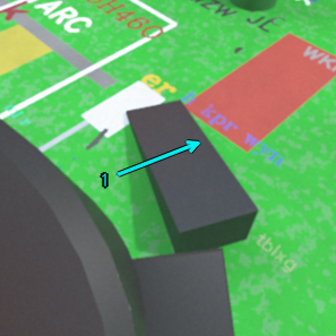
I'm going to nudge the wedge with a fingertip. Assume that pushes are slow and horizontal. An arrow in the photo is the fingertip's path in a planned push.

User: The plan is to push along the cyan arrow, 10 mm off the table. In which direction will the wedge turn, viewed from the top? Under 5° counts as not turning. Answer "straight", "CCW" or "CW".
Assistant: CW
